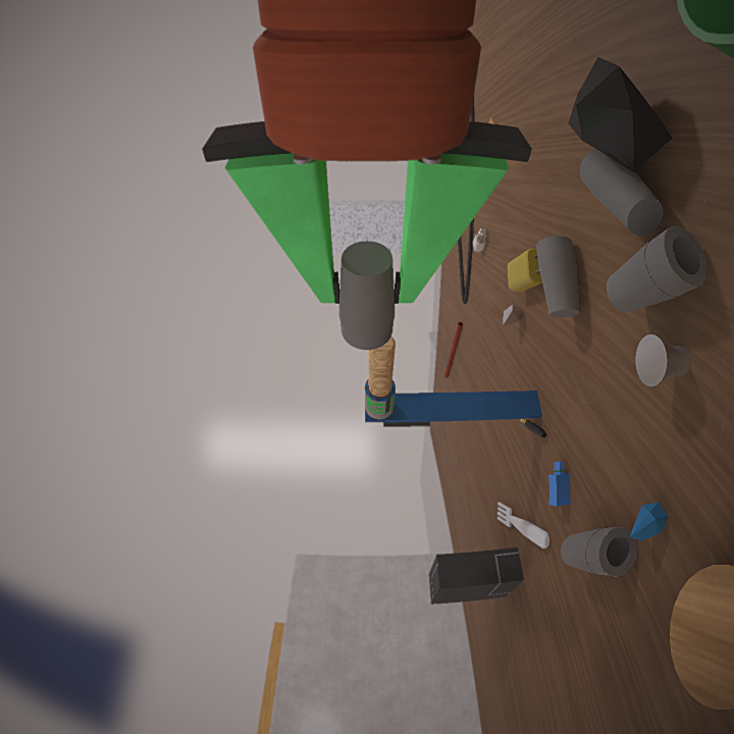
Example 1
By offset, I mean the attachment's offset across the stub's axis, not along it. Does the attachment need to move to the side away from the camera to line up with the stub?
Yes
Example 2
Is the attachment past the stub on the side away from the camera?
No
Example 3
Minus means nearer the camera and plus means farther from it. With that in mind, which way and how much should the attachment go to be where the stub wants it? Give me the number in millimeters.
+8 mm
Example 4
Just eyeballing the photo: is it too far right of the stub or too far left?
It's too far left.
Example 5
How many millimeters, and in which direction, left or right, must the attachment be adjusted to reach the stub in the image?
8 mm, right
